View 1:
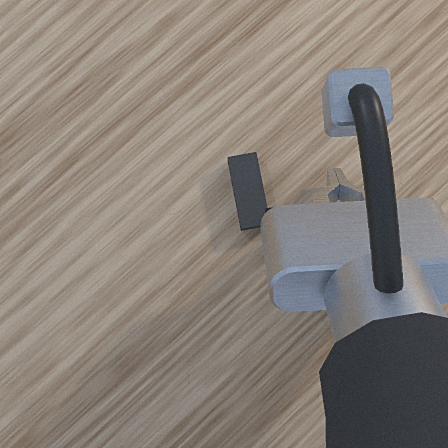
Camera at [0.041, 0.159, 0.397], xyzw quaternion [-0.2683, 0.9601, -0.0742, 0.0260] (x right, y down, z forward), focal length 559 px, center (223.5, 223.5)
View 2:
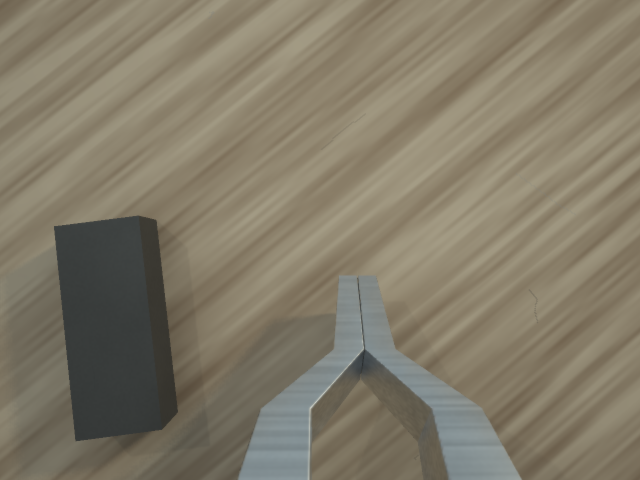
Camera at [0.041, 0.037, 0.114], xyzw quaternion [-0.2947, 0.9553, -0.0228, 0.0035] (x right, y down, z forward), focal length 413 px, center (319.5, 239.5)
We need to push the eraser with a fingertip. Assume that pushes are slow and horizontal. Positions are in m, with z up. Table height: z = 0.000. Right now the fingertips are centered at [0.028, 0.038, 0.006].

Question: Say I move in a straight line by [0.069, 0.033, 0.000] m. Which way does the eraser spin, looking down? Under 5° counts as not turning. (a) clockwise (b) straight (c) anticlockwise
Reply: c
